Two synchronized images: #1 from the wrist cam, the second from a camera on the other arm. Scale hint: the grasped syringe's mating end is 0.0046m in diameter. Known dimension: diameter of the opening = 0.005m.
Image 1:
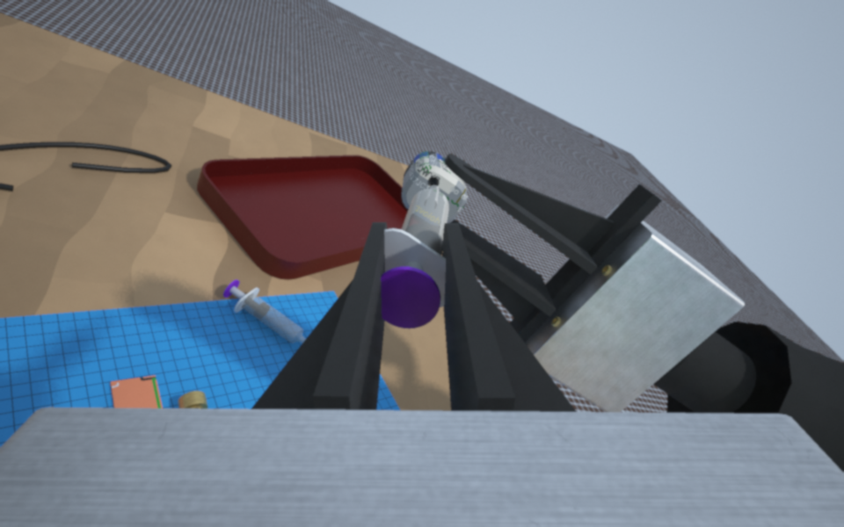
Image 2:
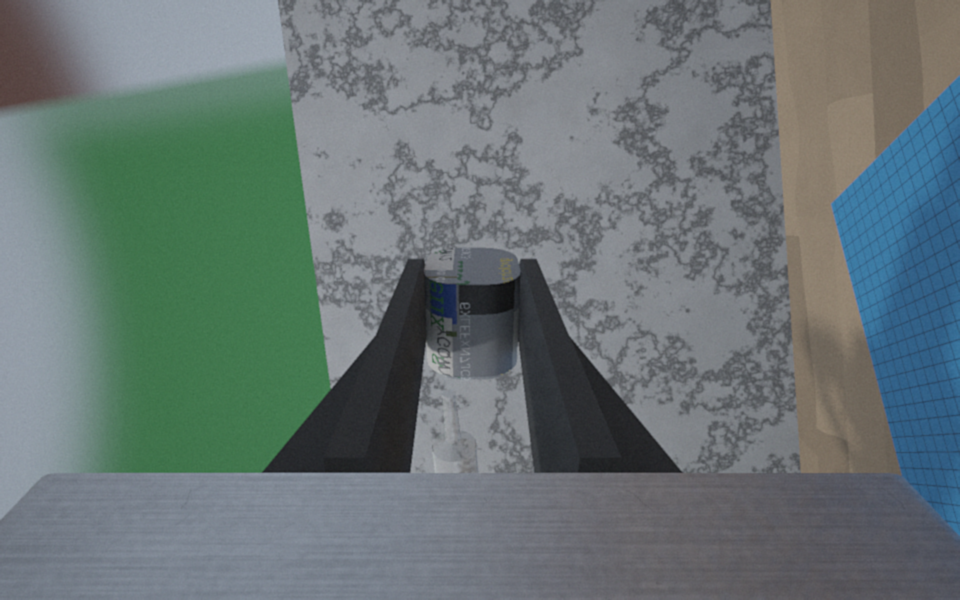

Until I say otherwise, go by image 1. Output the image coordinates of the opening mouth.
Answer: (433, 182)
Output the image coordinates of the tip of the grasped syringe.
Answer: (434, 189)
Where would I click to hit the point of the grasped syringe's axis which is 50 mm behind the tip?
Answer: (421, 241)
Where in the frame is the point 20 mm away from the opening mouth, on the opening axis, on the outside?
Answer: (434, 198)
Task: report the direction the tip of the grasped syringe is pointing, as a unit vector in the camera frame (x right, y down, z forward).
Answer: [0.11, -0.44, 0.89]
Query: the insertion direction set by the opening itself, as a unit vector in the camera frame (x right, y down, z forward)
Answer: [0.00, -0.44, 0.90]
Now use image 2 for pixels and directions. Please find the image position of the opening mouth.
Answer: (453, 348)
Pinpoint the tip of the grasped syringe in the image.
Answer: (448, 393)
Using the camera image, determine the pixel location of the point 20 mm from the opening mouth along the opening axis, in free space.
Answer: (454, 410)
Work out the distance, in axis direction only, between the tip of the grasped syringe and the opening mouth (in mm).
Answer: 15.2 mm
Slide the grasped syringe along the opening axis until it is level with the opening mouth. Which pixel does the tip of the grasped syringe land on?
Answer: (448, 346)
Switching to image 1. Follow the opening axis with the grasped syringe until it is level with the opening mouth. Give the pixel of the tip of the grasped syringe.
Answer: (433, 178)
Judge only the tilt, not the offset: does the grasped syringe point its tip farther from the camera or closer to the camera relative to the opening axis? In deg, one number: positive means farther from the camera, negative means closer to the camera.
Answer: 1
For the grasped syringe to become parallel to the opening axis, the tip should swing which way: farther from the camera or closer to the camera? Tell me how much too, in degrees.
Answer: Closer, 1°
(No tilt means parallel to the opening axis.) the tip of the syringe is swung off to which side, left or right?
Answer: right
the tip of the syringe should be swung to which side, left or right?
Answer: left
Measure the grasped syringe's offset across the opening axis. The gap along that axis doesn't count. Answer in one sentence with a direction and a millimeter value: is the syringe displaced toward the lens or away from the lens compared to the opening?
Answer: It is displaced 1.8 mm toward the lens.
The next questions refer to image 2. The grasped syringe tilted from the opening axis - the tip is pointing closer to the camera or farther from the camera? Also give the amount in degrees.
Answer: Closer, 5°
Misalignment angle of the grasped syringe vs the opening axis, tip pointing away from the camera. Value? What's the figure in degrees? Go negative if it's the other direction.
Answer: -5
